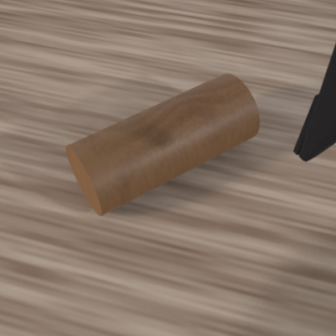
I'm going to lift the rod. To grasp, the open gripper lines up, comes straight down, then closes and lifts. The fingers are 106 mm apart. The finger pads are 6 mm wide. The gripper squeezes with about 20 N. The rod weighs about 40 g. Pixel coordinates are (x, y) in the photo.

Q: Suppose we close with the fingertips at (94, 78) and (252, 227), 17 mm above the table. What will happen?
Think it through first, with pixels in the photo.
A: Way in: clear.
The fingers overlap it by 16 mm from their tips.
Width at the pads: 33 mm
Once gripped, the pads press on it about 10° from head-on.
Weight: about 40 g
Center of mass: (164, 141), 2 mm horizontally from the middle of where it's gripped
The pads can hold that.
Answer: It's held firmly, and lifts cleanly.
